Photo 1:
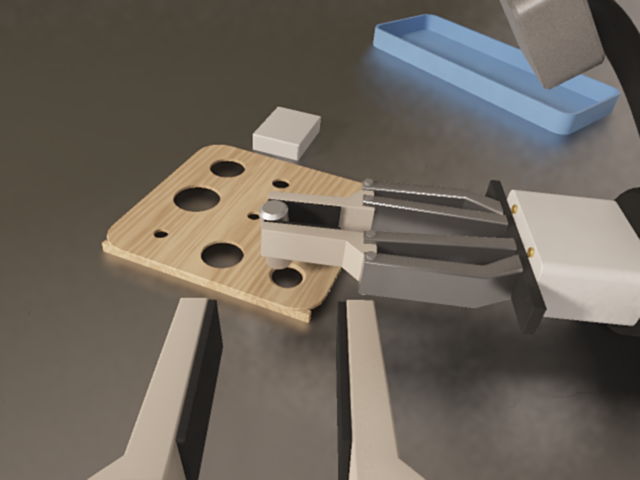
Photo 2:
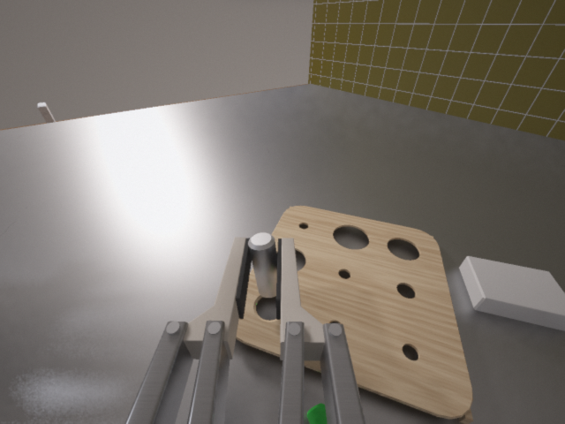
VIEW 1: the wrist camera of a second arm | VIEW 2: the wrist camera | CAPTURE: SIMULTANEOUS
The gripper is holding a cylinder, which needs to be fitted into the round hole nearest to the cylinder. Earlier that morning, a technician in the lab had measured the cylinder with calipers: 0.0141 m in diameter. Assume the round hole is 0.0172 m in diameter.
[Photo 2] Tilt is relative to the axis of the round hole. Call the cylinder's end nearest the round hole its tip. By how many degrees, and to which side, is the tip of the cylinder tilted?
6° to the right
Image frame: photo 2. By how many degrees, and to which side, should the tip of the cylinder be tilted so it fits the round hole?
6° to the left
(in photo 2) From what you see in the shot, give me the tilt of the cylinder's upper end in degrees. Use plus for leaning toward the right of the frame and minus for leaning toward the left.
-6°
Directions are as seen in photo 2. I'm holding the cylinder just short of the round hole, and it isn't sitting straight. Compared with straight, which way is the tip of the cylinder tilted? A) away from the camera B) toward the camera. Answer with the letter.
B
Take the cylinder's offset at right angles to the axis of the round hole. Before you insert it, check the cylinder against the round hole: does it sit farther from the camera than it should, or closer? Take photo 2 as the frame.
Farther
